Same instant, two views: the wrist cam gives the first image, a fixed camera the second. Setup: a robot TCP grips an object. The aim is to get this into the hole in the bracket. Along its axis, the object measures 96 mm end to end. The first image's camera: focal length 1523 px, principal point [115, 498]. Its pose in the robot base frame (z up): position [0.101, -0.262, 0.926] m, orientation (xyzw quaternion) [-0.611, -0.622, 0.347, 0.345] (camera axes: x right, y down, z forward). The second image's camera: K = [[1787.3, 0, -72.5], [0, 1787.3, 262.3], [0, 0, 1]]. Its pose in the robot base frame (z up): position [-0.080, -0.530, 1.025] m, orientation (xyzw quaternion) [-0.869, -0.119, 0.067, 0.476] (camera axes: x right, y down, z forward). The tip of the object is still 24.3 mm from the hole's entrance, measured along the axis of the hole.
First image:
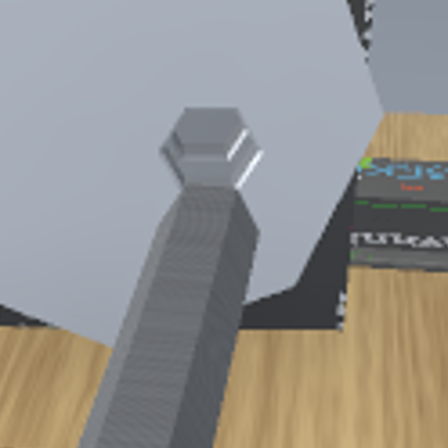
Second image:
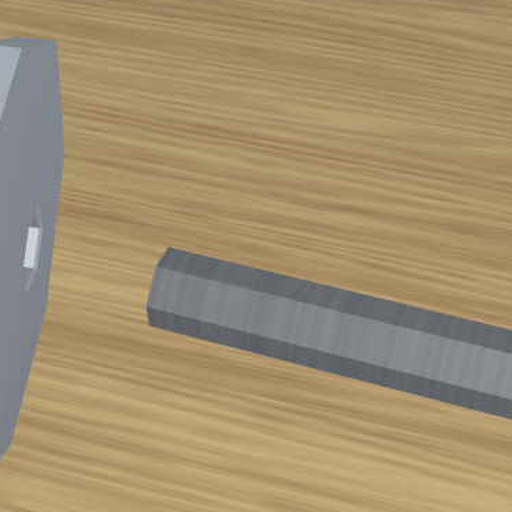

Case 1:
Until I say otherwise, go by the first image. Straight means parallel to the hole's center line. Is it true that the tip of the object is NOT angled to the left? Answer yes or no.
yes
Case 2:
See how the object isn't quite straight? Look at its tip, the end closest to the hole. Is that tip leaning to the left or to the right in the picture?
Right
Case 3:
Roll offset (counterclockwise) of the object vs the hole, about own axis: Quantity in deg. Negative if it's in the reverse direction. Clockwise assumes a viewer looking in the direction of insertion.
-1
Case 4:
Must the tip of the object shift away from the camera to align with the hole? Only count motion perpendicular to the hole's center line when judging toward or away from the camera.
No
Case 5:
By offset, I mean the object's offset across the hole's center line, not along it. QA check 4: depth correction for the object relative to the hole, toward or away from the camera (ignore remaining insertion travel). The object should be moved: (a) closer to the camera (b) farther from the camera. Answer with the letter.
a
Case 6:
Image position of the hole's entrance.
[210, 152]
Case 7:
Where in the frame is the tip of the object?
[209, 227]
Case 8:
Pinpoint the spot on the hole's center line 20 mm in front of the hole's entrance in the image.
[215, 195]
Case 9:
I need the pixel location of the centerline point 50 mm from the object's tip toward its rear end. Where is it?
[163, 382]
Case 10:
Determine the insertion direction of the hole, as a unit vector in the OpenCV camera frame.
[0.02, -0.52, 0.85]
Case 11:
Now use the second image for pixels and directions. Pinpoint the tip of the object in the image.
[158, 286]
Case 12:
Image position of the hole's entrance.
[32, 249]
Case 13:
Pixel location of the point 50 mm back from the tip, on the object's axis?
[429, 354]
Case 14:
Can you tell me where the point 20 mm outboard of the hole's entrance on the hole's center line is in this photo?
[137, 264]
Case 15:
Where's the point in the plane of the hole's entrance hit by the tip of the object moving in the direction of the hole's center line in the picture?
[31, 267]
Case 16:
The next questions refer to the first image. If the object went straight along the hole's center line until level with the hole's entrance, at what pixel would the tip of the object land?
[203, 173]
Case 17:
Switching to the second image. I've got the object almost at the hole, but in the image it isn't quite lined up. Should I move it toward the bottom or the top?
top
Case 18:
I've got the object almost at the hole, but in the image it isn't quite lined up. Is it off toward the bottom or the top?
bottom
